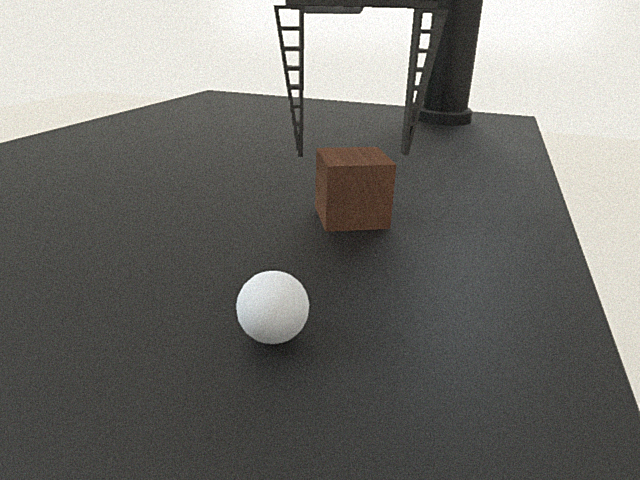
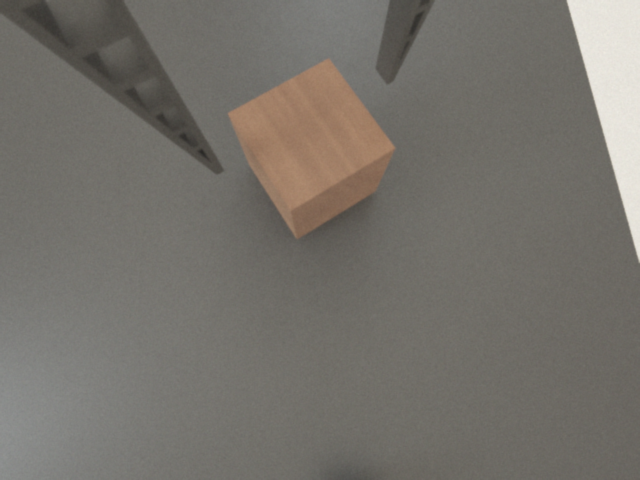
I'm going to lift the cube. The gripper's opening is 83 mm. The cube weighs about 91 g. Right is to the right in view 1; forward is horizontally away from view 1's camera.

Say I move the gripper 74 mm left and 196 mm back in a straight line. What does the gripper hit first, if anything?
The cube
